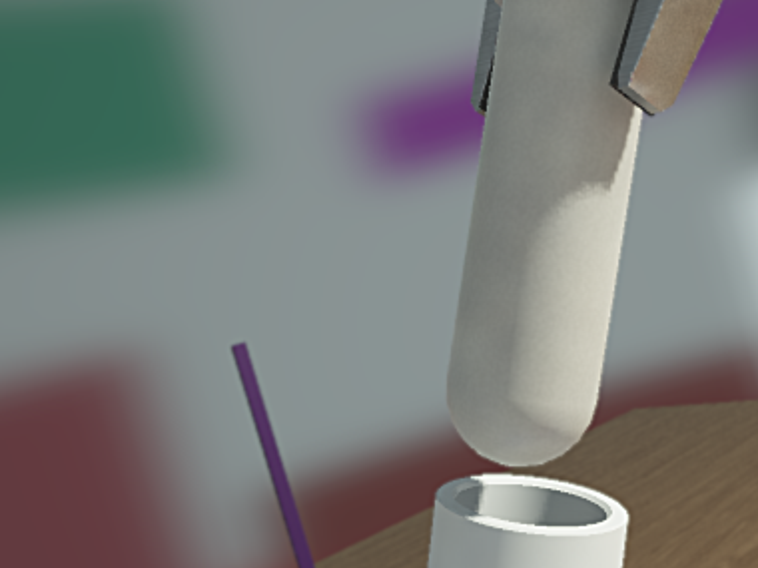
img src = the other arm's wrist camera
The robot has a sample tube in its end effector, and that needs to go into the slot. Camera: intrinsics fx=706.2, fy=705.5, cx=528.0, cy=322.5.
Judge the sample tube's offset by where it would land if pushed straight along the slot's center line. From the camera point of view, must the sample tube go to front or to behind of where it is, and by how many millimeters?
To behind, 4.9 mm

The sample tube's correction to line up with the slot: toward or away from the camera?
Away

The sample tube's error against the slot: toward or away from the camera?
Toward

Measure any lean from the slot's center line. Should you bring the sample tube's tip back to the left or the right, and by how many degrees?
The right, 2.1°

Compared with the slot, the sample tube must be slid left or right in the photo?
Right
